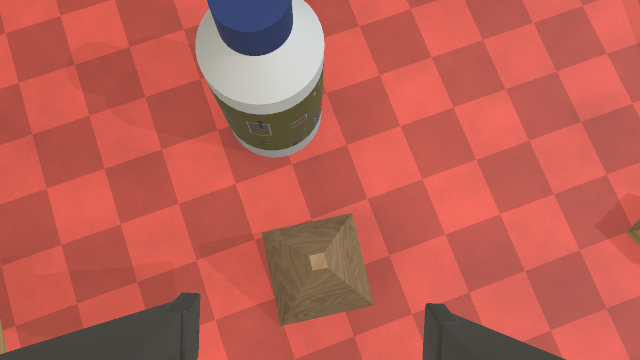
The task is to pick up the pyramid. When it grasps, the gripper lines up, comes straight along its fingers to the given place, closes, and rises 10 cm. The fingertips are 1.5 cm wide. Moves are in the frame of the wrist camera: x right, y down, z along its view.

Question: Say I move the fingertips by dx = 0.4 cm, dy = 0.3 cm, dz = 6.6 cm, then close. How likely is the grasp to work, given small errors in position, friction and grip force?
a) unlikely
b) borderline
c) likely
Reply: b

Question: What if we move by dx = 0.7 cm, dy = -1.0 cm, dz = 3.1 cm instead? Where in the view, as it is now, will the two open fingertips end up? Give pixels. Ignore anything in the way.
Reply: [241, 269] and [424, 277]

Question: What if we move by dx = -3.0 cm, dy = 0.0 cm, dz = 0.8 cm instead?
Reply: [100, 317] and [311, 326]

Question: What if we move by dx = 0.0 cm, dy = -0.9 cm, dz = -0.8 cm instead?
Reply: [192, 300] and [429, 310]

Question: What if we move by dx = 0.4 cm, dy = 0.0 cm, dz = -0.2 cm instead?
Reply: [213, 328] and [439, 337]

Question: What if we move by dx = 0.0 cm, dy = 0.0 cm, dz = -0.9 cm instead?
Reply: [191, 335] and [430, 346]
